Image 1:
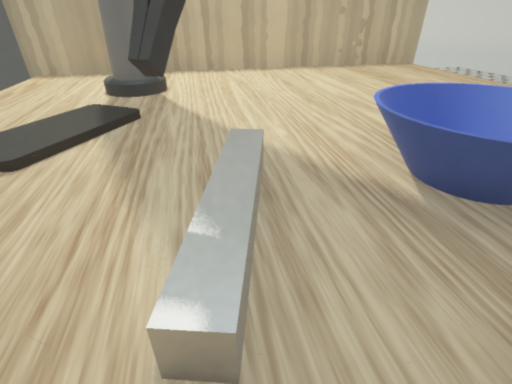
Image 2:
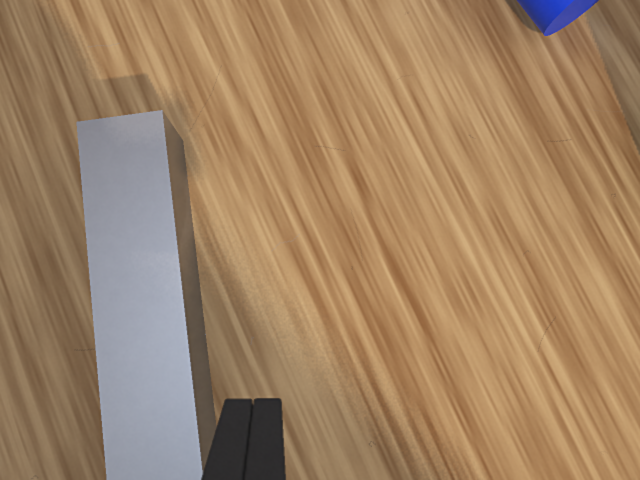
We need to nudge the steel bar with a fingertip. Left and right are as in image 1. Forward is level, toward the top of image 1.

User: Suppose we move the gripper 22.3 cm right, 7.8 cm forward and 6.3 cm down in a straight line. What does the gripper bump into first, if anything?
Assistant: The bowl
